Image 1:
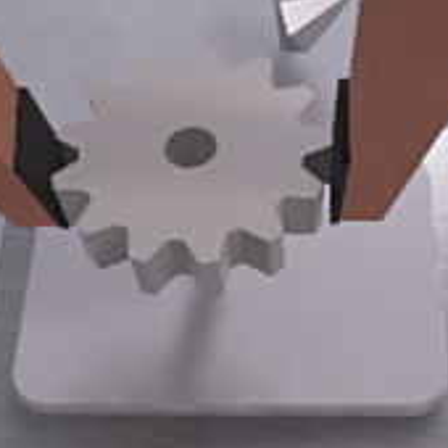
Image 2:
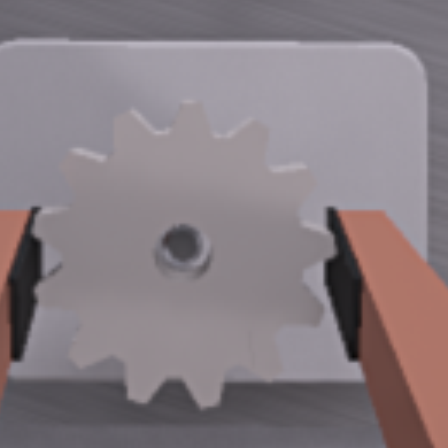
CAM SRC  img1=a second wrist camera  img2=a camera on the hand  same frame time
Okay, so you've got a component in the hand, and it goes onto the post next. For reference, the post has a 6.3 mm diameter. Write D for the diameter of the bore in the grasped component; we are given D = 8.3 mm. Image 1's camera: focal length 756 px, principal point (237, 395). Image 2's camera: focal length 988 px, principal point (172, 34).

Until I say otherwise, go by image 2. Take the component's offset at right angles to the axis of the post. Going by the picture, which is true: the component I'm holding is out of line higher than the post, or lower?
higher
